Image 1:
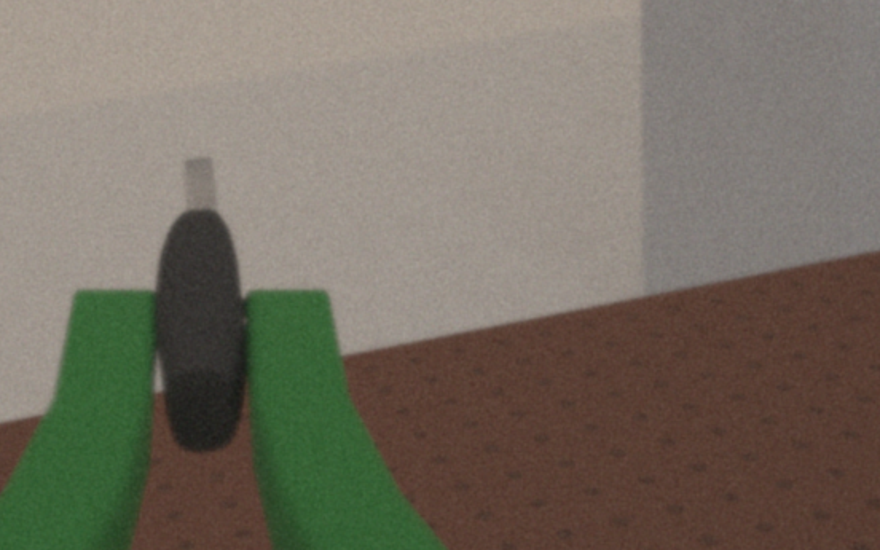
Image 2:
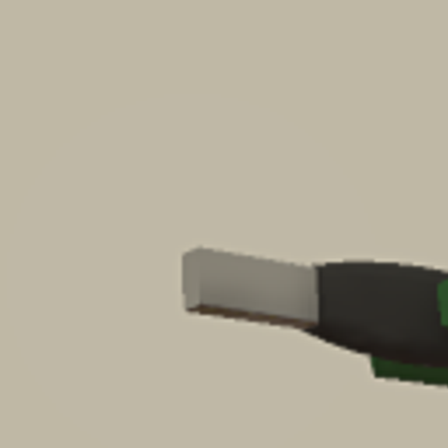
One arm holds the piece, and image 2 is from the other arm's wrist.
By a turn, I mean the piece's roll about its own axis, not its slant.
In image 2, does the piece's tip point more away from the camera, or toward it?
toward

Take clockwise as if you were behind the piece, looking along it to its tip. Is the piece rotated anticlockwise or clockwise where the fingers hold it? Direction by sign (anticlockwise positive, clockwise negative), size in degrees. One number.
6

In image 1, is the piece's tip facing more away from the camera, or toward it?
away
